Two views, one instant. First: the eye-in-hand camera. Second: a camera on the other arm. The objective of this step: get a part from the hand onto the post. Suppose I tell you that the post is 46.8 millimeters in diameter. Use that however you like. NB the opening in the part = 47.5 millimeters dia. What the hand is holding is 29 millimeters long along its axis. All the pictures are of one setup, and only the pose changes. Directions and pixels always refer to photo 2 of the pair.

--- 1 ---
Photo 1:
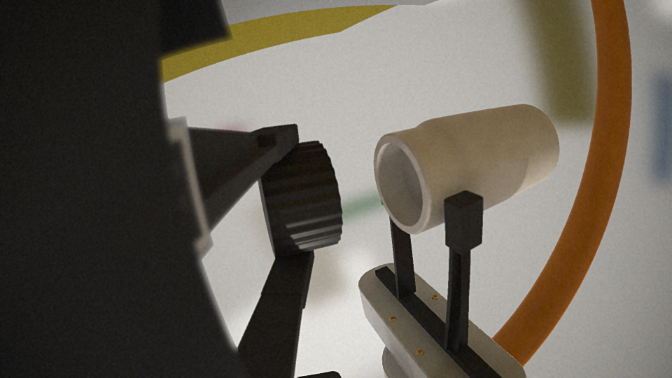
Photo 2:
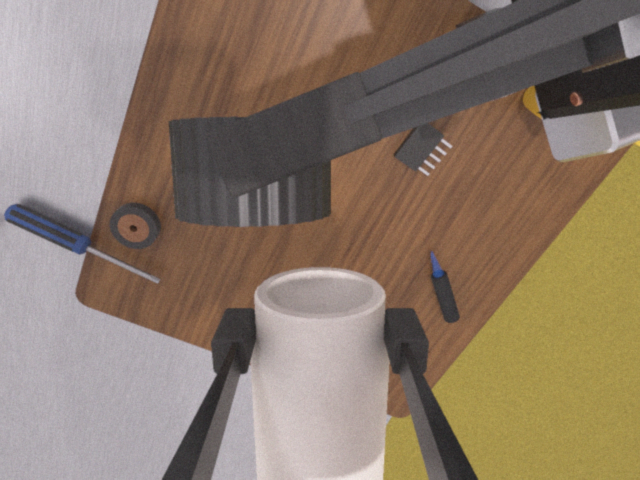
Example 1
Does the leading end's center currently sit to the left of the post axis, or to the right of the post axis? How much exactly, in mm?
left, 21.9 mm
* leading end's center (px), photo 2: (255, 213)
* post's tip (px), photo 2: (319, 289)
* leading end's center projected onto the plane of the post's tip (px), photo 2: (258, 291)
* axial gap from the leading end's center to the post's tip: 28.2 mm

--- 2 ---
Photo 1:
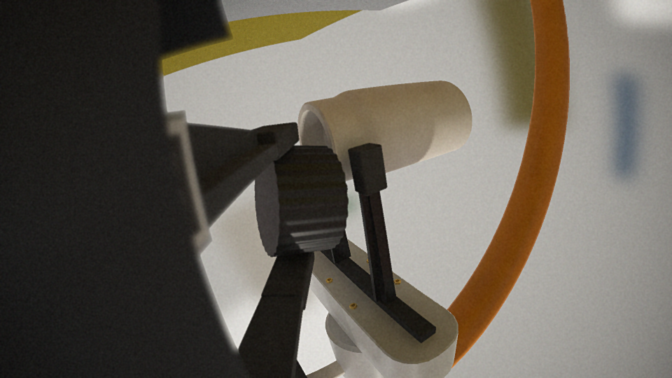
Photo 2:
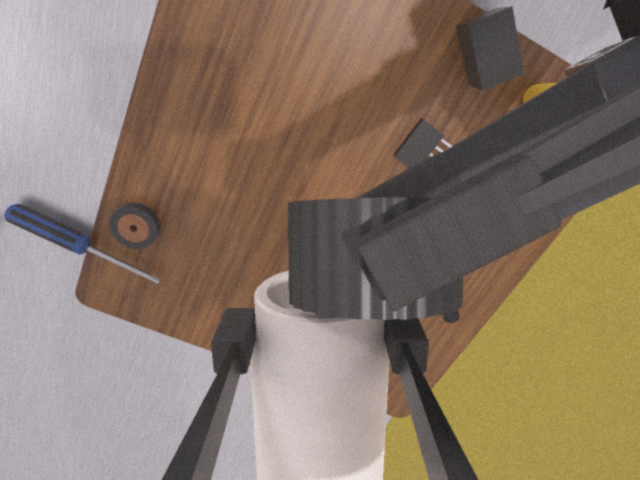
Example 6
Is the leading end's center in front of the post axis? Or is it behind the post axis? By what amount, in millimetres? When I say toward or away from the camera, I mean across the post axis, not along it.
in front, 22.4 mm
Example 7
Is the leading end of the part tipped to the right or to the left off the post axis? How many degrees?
right, 1.4°
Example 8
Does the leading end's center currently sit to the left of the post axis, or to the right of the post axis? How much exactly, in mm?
right, 17.6 mm
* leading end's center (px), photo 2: (373, 300)
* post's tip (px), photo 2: (319, 289)
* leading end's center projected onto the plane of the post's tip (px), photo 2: (372, 320)
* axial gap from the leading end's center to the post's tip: 6.7 mm

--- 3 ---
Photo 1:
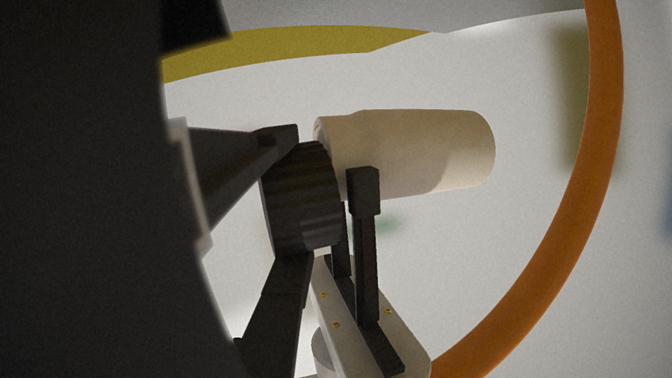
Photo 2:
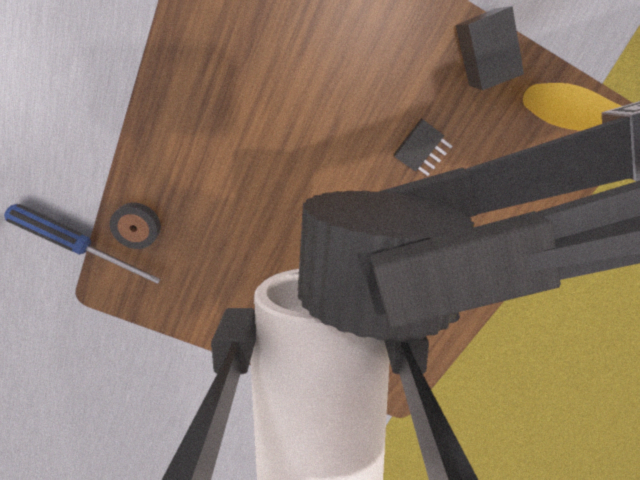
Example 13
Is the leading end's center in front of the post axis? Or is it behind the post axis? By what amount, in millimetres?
in front, 11.9 mm
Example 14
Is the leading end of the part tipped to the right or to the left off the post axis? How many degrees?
left, 4.3°
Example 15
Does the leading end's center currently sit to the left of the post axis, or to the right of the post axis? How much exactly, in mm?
right, 19.0 mm
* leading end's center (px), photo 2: (375, 296)
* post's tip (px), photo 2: (319, 289)
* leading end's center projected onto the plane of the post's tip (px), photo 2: (374, 305)
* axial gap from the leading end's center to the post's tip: 3.1 mm

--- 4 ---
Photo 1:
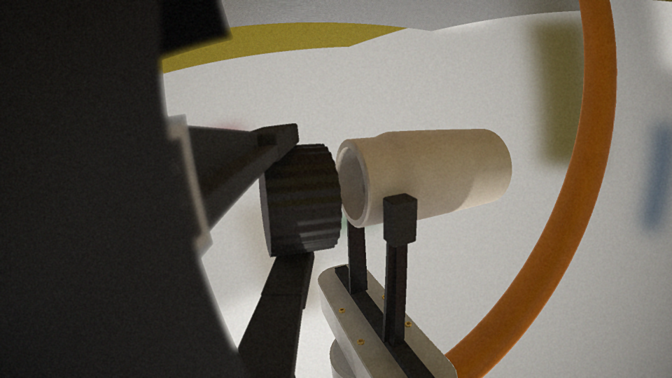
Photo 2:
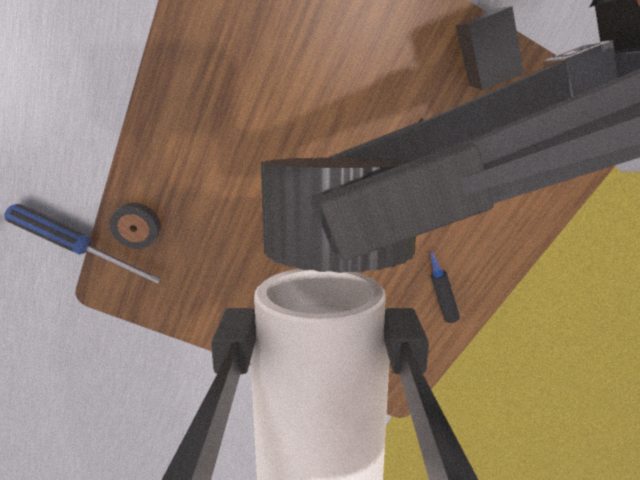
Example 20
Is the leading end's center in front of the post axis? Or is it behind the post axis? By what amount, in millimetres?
in front, 2.2 mm
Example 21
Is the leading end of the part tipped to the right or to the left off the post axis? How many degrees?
right, 0.1°
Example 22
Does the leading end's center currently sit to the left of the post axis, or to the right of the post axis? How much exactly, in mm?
right, 6.5 mm
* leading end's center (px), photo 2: (338, 248)
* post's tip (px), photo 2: (319, 289)
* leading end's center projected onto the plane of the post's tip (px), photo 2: (338, 292)
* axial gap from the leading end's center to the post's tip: 16.1 mm
